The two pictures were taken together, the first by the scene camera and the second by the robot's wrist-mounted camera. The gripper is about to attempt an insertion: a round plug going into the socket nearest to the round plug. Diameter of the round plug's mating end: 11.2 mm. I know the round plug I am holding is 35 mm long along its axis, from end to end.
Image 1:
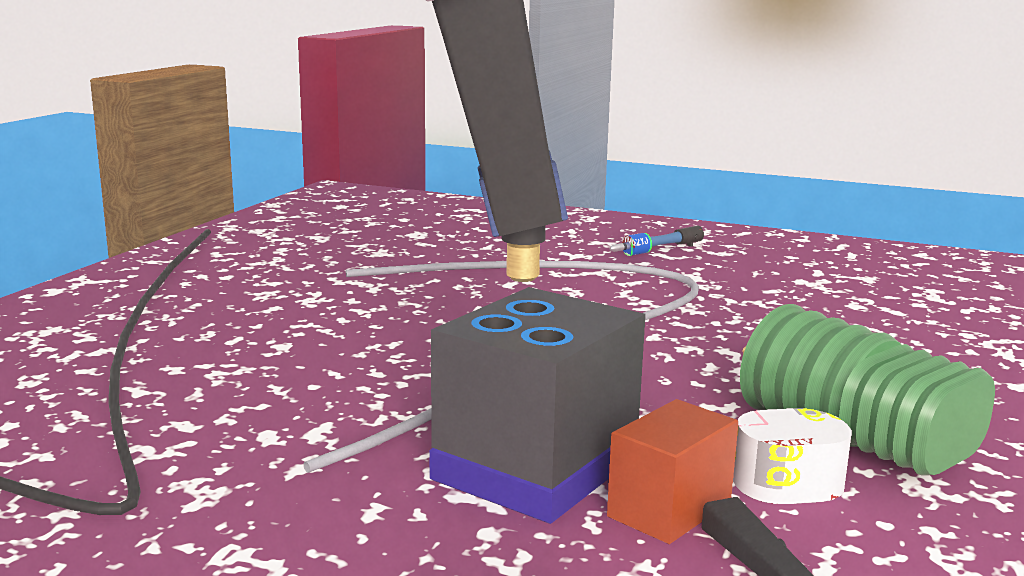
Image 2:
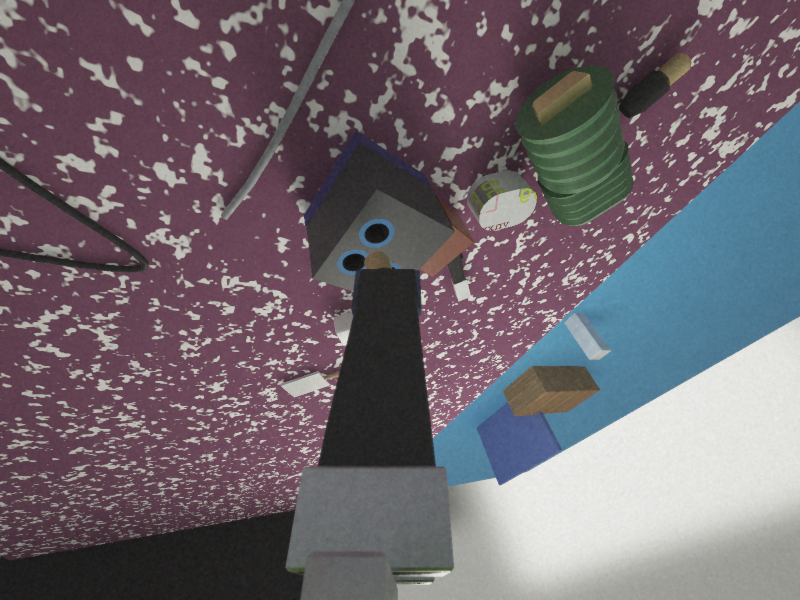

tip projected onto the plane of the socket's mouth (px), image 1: (522, 311)
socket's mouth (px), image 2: (376, 233)
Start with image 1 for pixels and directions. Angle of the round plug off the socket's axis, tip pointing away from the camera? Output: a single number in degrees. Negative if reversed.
0
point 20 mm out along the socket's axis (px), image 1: (531, 252)
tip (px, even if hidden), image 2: (375, 258)
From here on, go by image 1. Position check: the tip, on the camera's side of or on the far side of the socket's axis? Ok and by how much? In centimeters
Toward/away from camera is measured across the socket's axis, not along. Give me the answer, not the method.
camera's side, 0.46 cm
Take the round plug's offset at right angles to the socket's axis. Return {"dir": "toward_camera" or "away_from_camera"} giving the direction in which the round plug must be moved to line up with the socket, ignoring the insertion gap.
{"dir": "away_from_camera"}
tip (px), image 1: (522, 278)
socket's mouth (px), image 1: (530, 307)
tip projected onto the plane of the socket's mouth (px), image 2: (371, 241)
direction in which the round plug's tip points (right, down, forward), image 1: [-0.01, 0.95, 0.30]
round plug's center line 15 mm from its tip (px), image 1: (523, 236)
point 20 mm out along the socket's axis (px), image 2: (386, 262)
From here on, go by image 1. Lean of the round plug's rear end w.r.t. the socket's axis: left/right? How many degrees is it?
0°
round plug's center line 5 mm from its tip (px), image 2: (378, 265)
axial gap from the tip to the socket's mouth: 1.20 cm
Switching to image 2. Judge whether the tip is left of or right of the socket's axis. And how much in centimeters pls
left, 0.38 cm
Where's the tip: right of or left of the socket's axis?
left
